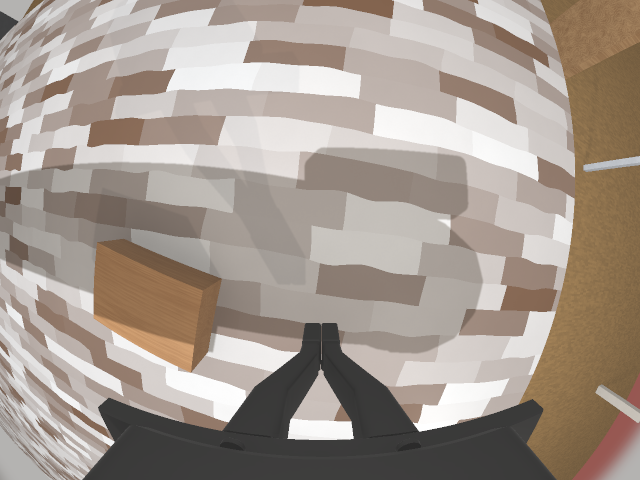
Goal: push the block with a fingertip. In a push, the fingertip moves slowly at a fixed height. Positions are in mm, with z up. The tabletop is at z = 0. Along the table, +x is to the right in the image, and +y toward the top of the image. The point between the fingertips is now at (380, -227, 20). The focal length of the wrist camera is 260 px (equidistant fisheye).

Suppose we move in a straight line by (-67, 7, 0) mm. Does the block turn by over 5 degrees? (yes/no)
no

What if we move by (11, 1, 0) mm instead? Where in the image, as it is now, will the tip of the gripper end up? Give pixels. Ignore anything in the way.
(345, 335)

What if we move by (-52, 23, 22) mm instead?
(183, 300)

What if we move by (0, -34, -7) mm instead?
(321, 386)
